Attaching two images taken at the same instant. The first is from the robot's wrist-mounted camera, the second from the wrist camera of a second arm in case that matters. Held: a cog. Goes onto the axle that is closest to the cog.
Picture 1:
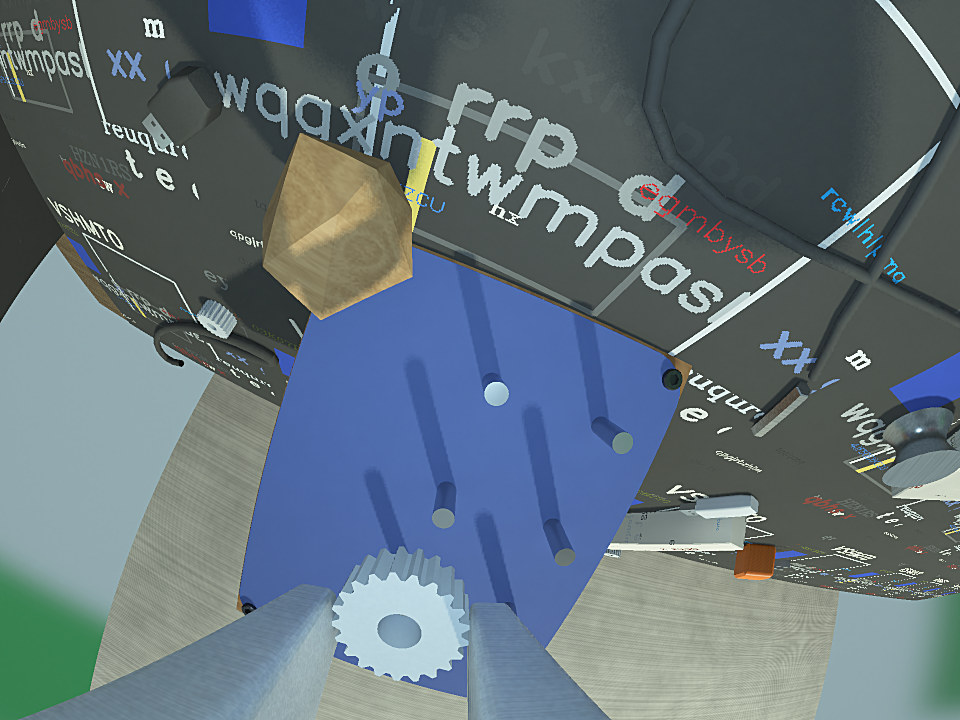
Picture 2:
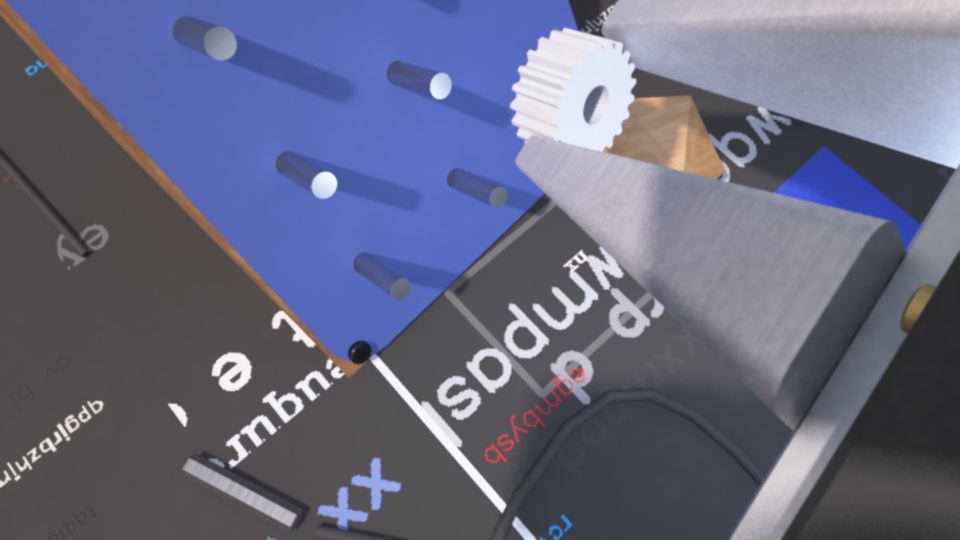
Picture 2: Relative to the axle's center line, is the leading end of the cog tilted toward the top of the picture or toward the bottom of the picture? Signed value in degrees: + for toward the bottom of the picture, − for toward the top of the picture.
-3
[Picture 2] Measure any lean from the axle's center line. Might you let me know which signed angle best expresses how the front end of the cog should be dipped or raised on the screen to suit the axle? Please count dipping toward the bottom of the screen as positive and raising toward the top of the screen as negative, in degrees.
+3°
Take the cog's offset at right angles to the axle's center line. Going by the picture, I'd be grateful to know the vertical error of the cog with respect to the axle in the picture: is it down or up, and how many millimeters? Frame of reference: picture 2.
Up, 5 mm
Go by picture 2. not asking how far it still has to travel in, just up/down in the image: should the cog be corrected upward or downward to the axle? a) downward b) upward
a
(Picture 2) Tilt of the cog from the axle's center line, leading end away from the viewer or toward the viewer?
Toward
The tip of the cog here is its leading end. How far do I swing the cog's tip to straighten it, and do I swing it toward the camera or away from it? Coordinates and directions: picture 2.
7°, away from the camera
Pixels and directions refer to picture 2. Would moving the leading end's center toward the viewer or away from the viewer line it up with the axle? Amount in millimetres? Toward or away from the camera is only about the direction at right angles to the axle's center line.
1 mm toward
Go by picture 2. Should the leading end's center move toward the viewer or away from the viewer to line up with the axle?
Toward
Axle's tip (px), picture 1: (443, 518)
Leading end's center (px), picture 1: (406, 600)
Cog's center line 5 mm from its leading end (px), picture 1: (403, 615)
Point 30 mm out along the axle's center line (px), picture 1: (434, 591)
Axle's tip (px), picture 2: (441, 86)
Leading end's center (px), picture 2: (553, 90)
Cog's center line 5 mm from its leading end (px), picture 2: (574, 97)
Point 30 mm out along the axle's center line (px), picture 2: (534, 113)
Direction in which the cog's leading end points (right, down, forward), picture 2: [-0.67, -0.41, 0.62]
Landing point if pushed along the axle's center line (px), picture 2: (449, 64)
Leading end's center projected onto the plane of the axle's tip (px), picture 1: (423, 520)
